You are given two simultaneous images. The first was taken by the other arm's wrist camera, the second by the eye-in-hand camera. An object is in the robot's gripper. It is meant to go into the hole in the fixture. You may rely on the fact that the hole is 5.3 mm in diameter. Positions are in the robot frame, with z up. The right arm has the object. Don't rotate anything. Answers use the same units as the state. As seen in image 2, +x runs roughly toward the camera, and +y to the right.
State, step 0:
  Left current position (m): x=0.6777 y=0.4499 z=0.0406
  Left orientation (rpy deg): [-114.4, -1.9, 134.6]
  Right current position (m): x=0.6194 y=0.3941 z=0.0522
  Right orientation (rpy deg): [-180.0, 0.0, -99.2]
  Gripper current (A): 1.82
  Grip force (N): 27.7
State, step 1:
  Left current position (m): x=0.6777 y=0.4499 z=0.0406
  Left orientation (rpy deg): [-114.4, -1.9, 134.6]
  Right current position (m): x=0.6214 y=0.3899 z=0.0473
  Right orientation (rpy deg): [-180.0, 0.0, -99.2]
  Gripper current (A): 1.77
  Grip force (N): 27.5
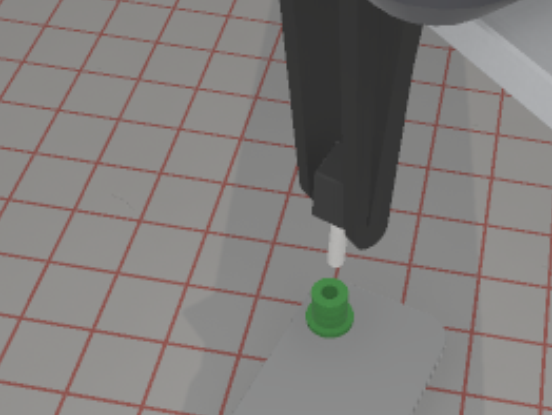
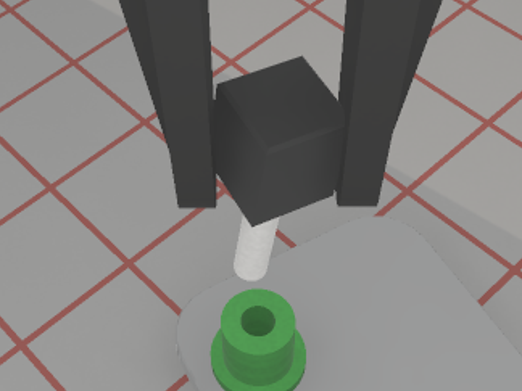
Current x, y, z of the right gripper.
x=0.6214 y=0.3899 z=0.0473
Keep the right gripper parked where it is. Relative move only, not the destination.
x=0.0000 y=0.0000 z=0.0000
